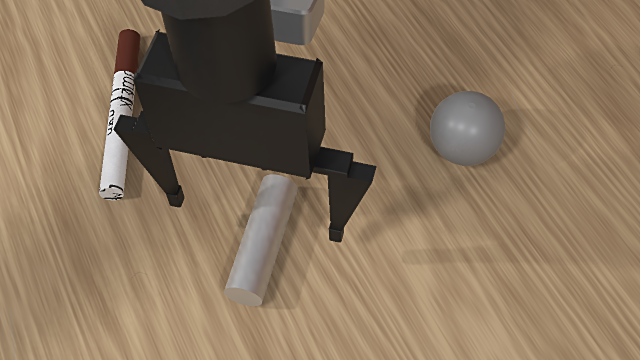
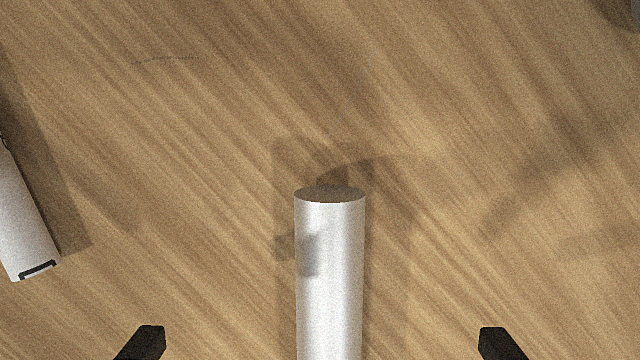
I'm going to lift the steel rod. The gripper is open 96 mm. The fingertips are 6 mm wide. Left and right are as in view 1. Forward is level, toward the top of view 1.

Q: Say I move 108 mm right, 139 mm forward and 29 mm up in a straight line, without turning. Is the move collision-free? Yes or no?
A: Yes
